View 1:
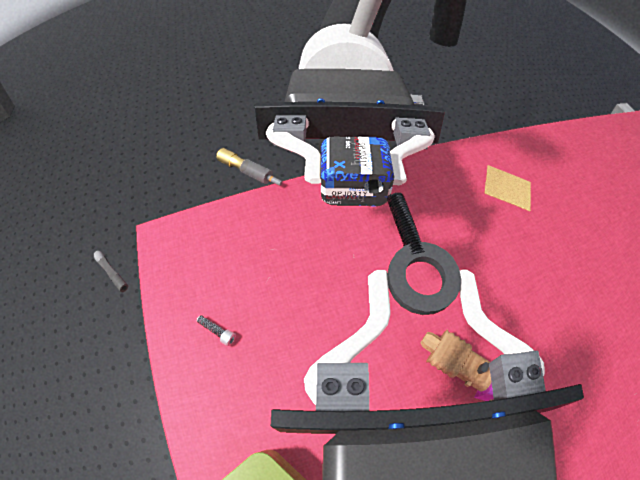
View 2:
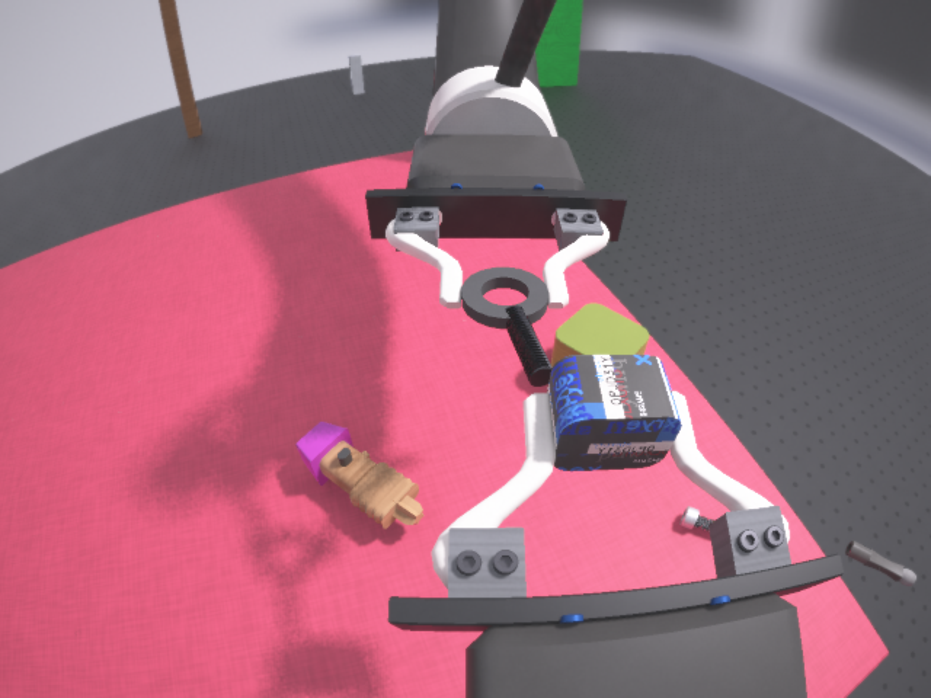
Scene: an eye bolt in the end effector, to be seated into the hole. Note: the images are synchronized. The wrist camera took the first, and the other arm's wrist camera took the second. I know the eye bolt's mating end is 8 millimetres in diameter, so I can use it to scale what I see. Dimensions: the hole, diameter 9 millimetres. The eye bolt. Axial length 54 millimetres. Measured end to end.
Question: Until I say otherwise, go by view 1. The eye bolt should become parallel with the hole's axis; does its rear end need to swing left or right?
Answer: left
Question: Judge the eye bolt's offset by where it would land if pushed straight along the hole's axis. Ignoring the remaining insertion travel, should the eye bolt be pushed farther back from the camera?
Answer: No.
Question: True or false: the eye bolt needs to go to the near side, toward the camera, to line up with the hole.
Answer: True
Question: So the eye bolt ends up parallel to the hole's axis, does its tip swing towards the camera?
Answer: no
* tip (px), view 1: (395,197)
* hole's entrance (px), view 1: (373,186)
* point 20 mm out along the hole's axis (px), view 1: (377,223)
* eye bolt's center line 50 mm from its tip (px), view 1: (432,302)
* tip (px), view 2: (542,377)
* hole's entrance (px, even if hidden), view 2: (580,373)
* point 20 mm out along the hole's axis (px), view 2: (569,323)
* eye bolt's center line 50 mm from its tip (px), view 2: (496,279)
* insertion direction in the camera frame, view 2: [0.00, 0.73, -0.68]
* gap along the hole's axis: 2 mm
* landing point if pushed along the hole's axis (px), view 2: (542,383)
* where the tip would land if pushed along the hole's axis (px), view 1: (394,193)
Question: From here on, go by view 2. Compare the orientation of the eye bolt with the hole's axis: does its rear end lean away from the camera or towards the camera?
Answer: away
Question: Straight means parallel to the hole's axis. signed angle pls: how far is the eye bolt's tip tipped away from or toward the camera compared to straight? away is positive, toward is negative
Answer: -1.5°
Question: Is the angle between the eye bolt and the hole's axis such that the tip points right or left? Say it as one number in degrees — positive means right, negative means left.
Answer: 12.9
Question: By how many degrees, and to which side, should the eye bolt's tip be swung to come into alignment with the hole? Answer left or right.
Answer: 12.9 degrees, left
